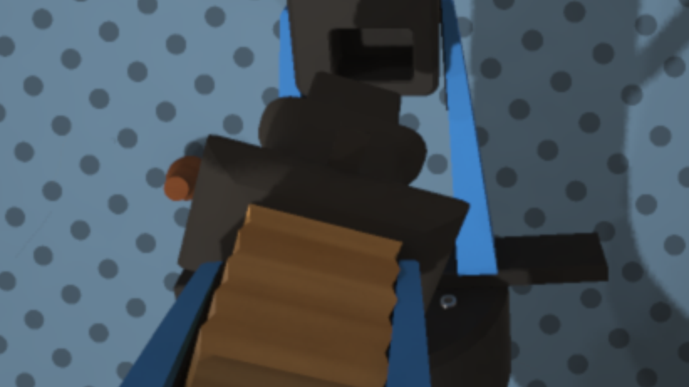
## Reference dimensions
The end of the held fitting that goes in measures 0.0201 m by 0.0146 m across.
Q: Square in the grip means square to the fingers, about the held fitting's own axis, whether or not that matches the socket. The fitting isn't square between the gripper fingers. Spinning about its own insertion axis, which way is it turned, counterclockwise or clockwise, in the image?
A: clockwise
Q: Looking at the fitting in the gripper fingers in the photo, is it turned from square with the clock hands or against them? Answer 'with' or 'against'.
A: with
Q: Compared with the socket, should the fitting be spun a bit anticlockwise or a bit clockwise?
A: anticlockwise
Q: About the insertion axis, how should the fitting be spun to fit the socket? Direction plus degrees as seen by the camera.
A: CCW 19°
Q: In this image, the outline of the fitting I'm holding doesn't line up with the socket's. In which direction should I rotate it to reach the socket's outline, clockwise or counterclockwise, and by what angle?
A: Counterclockwise, 19°.
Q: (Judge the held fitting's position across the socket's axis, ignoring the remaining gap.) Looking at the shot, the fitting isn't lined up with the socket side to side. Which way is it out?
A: Left
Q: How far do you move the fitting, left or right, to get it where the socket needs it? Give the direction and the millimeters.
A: 2.1 mm right
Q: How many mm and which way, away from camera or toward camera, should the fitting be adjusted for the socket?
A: 1.9 mm toward the camera.
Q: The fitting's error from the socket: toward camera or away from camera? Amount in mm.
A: Away from camera, 1.9 mm.
